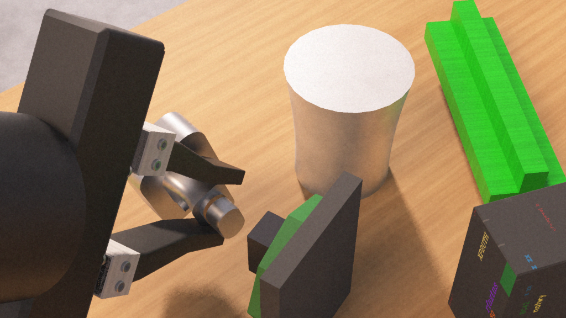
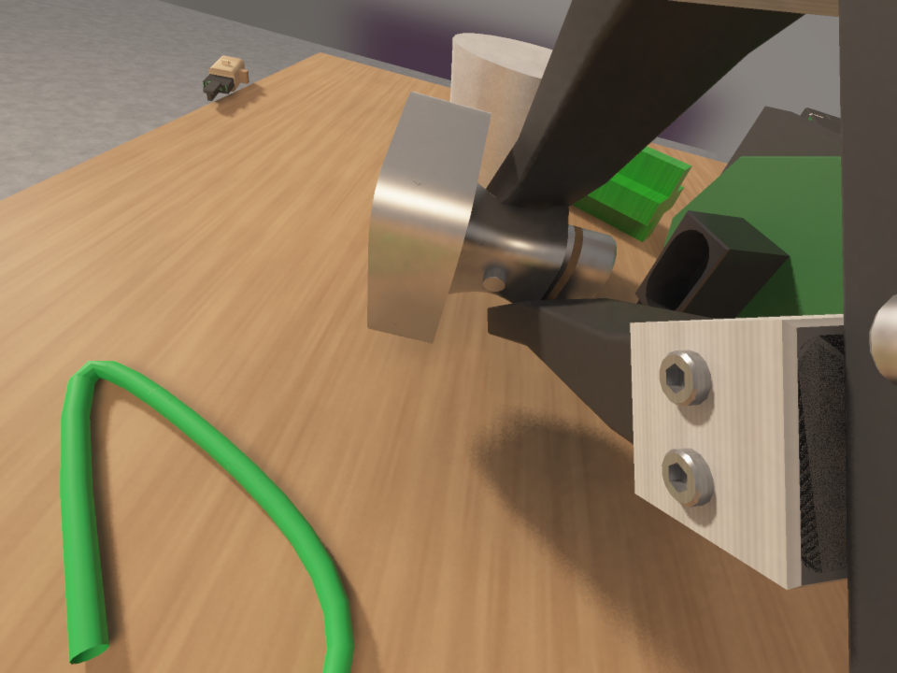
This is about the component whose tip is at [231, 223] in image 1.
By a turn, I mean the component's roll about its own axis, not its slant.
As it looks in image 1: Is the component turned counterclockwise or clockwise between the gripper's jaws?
clockwise
